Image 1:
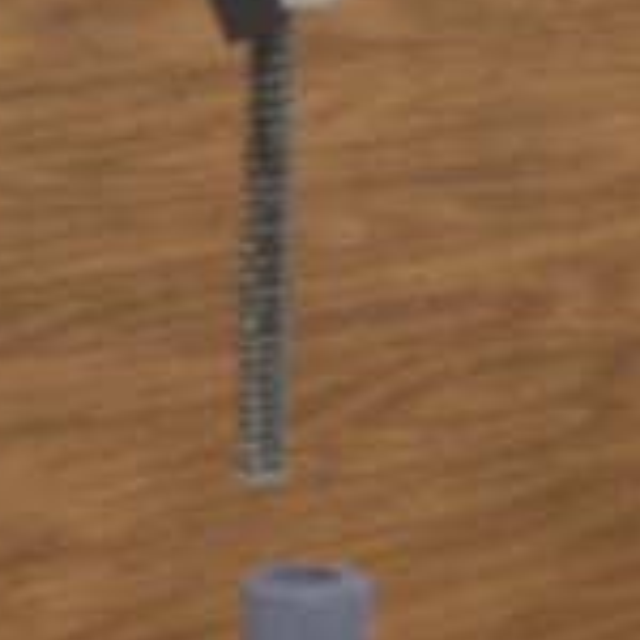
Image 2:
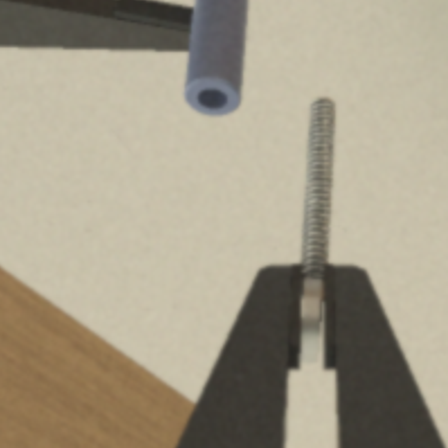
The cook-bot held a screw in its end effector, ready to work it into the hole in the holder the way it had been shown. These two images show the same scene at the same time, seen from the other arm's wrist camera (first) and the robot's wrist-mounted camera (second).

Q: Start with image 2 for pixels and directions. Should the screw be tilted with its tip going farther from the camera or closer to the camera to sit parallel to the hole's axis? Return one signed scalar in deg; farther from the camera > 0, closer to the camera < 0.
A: 1
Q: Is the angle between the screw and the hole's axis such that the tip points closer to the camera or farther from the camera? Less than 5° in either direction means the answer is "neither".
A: neither
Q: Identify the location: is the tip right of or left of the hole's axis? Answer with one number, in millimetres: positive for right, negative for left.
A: 16
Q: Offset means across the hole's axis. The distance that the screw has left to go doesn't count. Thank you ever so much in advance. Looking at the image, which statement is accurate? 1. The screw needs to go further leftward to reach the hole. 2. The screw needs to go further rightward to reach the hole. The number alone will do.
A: 1
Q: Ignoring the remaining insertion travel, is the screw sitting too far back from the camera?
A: No.
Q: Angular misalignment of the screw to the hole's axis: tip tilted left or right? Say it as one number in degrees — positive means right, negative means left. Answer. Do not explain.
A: 1
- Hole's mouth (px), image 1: (303, 575)
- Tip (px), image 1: (259, 477)
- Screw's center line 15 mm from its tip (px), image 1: (264, 266)
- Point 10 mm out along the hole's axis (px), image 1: (305, 422)
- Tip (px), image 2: (323, 104)
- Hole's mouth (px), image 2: (212, 98)
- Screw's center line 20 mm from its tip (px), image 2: (317, 216)
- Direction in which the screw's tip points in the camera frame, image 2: [0.02, -0.86, 0.50]
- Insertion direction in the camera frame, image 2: [-0.01, -0.85, 0.52]
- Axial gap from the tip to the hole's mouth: 3 mm
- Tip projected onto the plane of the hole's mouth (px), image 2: (323, 89)
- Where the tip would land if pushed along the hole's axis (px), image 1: (259, 517)
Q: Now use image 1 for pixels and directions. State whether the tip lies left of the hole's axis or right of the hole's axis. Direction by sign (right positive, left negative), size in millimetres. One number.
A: -3
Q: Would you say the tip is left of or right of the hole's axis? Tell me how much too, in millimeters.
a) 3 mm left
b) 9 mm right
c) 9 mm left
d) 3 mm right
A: a
